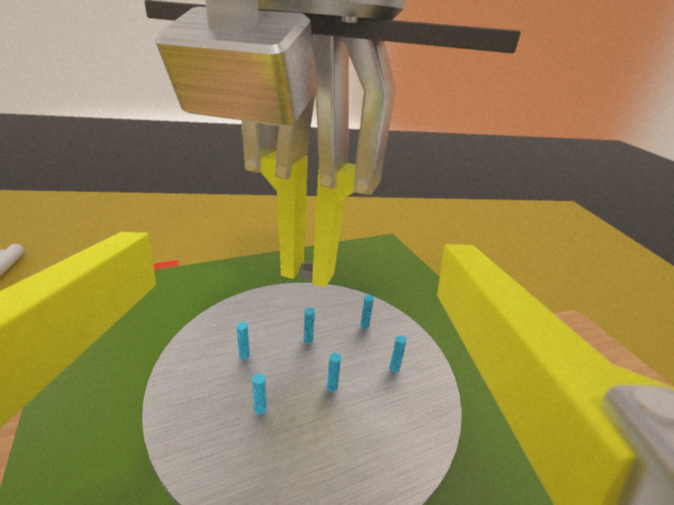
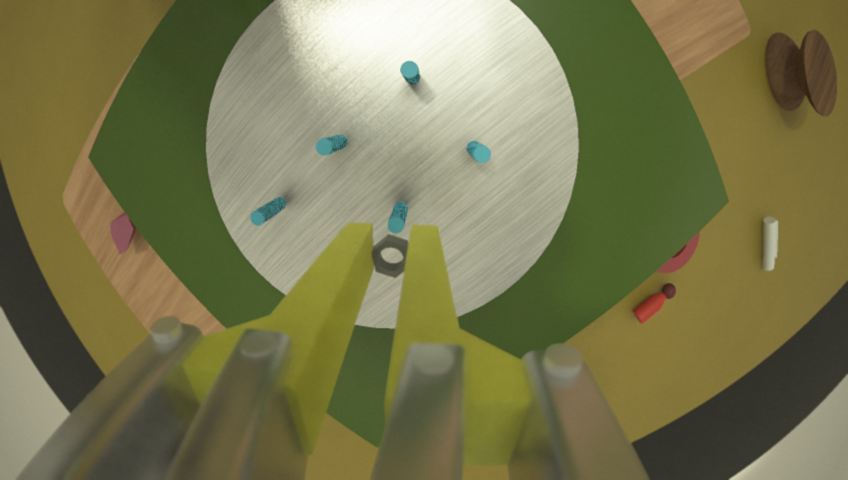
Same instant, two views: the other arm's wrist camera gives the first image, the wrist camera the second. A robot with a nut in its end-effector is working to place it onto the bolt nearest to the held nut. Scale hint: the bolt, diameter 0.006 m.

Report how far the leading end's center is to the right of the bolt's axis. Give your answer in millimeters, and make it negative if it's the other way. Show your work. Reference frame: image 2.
Leading end at [392, 252], bolt at [395, 225]
Gap along the axis ≈ 23.5 mm
Pushed straight on, it lands at [399, 225]
Its miss has a component of 4.0 px to the right
Scale that way ≈ 2.94 px/mm
Offset = 4.0 / 2.94 = 1.4 mm
So: 1.4
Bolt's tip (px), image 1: [309, 310]
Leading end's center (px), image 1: [309, 275]
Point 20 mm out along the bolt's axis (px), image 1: [311, 281]
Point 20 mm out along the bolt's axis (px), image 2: [389, 247]
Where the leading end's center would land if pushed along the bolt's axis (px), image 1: [307, 309]
